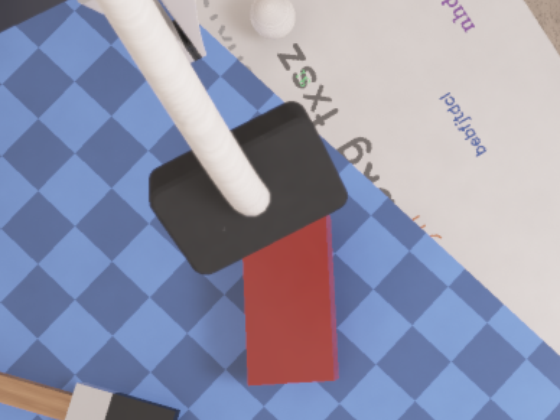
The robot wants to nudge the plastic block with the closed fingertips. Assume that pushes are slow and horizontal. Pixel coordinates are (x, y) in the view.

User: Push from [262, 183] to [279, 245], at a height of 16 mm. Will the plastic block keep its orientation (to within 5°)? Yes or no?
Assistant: Yes
